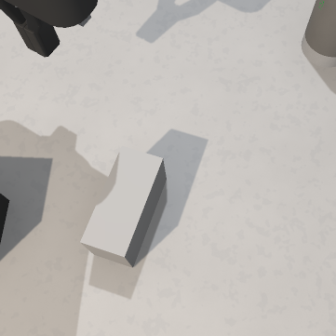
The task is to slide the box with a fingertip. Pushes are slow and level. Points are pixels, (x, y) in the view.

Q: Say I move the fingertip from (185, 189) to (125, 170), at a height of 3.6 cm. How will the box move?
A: It slides, and turns counterclockwise by about 45° (seen from above).
